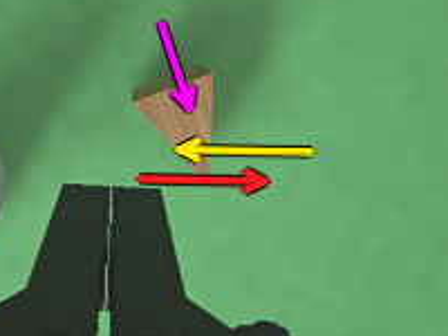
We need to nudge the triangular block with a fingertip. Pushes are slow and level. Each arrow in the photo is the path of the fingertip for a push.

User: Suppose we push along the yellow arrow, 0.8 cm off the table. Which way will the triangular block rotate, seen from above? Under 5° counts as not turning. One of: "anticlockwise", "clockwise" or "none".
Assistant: clockwise
